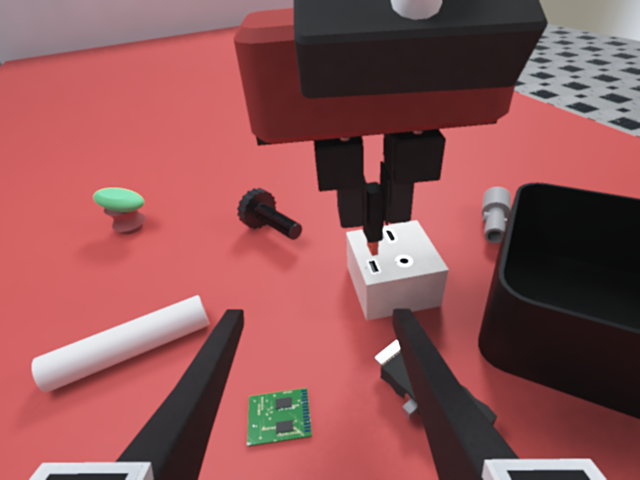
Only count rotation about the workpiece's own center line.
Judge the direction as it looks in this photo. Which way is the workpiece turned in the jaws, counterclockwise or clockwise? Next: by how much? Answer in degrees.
Counterclockwise, 7.6 degrees
